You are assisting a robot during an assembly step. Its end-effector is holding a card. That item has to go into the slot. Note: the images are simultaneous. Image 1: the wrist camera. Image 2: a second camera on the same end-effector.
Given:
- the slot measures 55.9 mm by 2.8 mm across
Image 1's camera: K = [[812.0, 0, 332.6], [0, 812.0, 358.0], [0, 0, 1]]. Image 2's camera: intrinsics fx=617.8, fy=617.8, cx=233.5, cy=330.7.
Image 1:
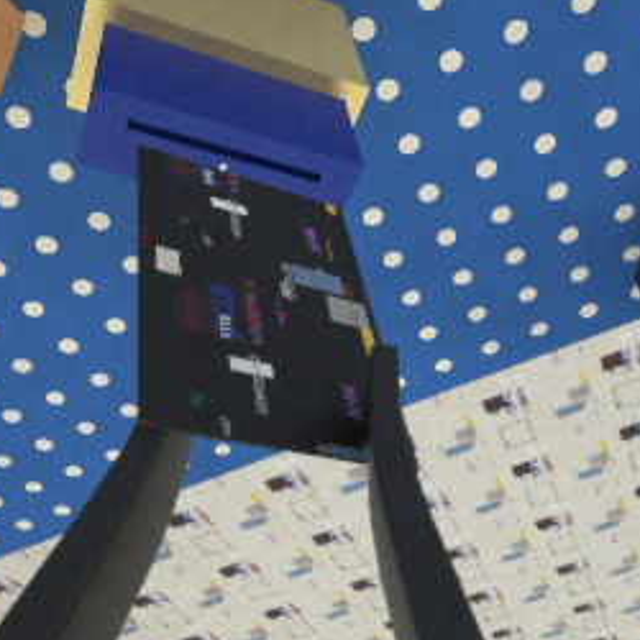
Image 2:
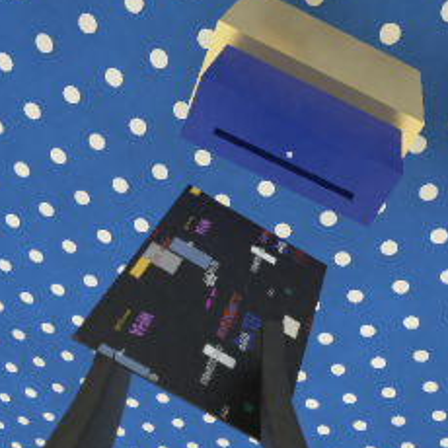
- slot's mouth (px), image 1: (227, 153)
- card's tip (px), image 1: (244, 179)
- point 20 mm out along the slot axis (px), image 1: (229, 191)
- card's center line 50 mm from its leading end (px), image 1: (266, 313)
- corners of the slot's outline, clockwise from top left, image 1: (128, 119), (321, 175), (317, 183), (126, 129)
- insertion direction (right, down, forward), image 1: [-0.12, -0.69, 0.72]
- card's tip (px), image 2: (258, 225)
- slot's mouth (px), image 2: (284, 164)
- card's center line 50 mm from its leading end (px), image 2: (218, 308)
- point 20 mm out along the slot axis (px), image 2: (276, 189)
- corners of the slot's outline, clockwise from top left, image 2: (215, 127), (355, 194), (351, 201), (212, 134)
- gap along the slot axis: 30 mm
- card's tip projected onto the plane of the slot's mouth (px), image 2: (272, 187)
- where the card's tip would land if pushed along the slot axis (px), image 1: (239, 121)
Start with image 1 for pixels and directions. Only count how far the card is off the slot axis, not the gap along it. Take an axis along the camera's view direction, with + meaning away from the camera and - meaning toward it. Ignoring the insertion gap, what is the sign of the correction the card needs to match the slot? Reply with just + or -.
+
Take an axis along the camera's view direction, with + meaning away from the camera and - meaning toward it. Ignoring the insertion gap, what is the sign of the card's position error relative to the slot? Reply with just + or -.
-
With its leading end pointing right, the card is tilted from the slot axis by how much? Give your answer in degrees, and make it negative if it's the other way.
-3
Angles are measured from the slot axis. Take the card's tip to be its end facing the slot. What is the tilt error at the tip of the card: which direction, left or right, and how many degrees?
Left, 3°
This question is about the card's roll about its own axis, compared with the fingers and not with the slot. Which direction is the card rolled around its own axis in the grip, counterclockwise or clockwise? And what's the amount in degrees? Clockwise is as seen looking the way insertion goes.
clockwise, 27°
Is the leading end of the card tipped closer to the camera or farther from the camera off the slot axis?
closer
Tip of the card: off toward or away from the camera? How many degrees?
Toward, 2°
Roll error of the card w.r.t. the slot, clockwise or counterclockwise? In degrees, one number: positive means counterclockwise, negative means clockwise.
-4
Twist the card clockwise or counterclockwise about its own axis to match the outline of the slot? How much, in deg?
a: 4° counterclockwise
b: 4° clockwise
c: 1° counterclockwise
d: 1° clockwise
a
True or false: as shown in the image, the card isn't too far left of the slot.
True
